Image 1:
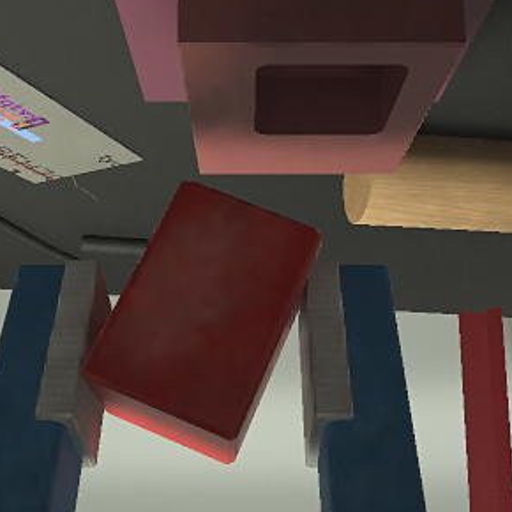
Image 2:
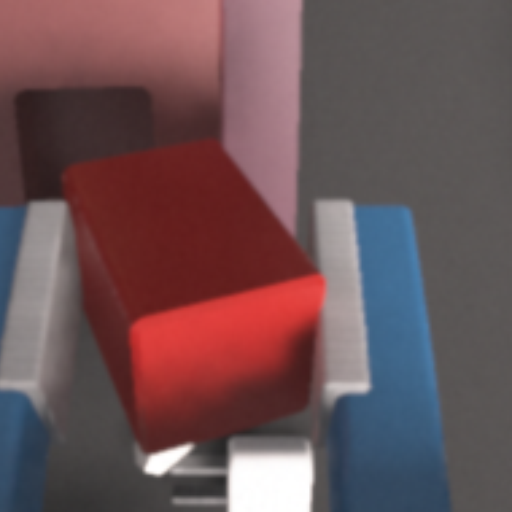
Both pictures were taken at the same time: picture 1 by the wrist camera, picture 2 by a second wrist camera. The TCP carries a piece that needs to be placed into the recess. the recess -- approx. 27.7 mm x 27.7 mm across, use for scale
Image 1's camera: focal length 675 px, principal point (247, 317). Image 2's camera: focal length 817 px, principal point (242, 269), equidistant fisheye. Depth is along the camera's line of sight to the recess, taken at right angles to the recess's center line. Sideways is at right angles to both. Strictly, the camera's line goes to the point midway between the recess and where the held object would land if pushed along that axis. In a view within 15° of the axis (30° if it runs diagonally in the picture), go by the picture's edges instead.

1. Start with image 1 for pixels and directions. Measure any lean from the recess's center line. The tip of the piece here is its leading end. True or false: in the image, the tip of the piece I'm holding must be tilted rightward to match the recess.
False
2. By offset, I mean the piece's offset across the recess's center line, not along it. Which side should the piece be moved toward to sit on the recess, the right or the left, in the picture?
right
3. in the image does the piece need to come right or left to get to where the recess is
right
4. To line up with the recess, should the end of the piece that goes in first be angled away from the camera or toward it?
toward
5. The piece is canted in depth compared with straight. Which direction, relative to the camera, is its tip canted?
Away from the camera
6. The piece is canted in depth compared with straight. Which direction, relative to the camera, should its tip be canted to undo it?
Toward the camera
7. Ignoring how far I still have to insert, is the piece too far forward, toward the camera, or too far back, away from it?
It's too far forward.
